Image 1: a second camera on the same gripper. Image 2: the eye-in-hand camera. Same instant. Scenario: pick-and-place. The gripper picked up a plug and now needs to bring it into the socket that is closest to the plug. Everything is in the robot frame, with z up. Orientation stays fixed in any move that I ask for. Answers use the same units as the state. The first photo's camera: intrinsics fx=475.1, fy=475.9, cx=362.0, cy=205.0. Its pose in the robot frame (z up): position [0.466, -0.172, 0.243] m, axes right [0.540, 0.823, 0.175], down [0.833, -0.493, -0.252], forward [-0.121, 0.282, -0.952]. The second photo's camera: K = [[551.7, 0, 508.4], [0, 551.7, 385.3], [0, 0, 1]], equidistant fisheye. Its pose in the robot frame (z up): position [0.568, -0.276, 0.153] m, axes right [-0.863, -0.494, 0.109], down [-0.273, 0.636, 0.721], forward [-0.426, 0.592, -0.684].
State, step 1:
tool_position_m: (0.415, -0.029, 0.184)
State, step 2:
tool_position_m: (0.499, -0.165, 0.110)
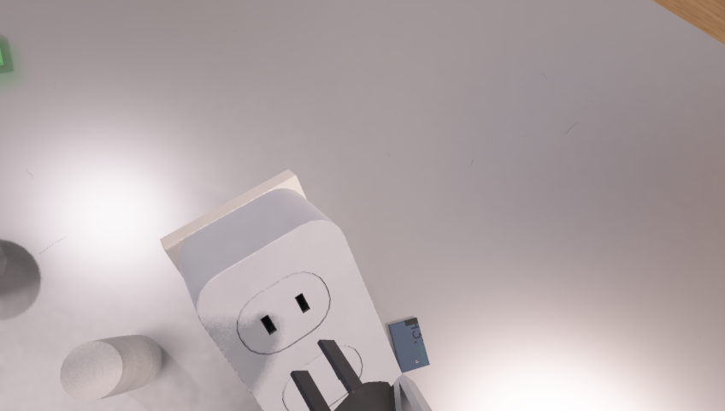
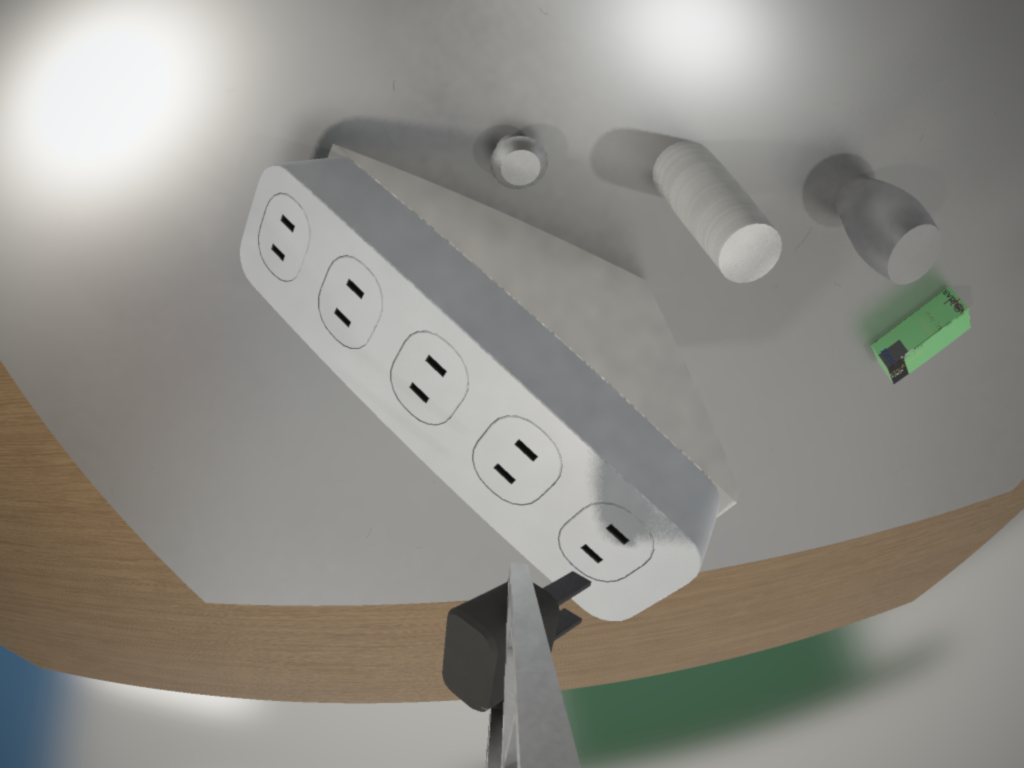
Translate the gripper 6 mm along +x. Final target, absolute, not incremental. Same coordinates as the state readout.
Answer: (0.505, -0.165, 0.110)
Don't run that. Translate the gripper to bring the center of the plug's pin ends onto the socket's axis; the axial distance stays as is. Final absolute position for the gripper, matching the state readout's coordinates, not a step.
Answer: (0.500, -0.164, 0.109)
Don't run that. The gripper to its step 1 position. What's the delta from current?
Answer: (-0.084, 0.136, 0.074)
